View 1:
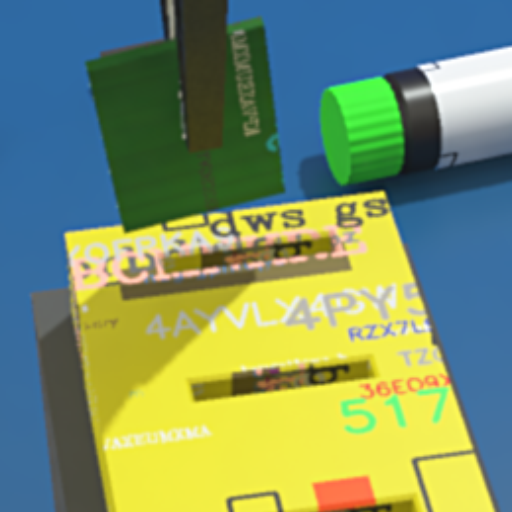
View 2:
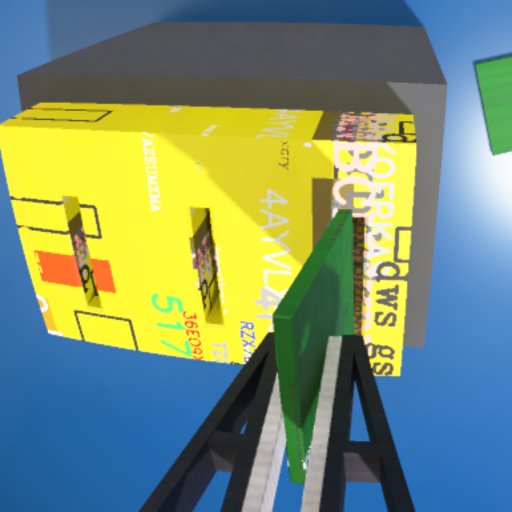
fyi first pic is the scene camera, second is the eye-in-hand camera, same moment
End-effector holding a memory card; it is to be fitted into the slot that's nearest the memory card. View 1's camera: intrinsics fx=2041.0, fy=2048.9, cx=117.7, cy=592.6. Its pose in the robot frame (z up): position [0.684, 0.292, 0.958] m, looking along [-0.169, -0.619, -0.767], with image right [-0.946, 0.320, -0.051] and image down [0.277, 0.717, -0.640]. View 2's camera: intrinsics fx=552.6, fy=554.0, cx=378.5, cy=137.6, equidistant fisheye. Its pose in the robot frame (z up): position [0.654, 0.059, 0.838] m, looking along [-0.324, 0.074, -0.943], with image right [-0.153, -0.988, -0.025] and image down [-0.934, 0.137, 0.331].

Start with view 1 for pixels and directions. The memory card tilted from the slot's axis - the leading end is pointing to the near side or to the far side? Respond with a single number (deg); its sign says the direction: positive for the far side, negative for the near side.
8
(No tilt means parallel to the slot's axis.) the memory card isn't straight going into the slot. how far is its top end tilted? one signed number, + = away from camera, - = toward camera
-8°
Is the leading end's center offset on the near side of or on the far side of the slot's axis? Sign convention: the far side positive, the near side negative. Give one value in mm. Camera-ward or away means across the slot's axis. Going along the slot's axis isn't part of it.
-1
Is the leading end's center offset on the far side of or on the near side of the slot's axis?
near side
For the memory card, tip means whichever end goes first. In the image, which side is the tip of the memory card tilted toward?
Right
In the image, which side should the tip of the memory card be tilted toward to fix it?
Left
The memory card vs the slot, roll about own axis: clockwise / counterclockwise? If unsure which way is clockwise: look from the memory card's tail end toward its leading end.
counterclockwise
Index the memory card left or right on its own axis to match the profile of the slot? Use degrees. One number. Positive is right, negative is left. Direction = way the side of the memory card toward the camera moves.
-2
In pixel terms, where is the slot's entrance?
(248, 252)
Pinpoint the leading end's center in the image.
(203, 209)
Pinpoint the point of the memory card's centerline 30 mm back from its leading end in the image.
(176, 54)
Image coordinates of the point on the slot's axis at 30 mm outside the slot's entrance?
(248, 83)
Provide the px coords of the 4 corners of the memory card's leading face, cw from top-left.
(121, 224), (282, 183), (285, 193), (124, 235)
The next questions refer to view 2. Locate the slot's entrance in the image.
(352, 282)
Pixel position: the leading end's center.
(347, 281)
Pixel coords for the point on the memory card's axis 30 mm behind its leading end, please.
(295, 400)
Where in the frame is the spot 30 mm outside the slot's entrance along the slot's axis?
(337, 406)
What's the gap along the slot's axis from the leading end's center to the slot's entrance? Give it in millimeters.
9 mm
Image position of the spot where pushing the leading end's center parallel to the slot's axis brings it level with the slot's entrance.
(351, 250)
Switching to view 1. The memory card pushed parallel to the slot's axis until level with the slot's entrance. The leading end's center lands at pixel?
(204, 259)
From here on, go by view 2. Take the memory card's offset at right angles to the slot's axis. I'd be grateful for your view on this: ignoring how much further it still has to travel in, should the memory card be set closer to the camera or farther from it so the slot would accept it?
farther
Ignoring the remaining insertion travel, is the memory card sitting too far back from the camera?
No.
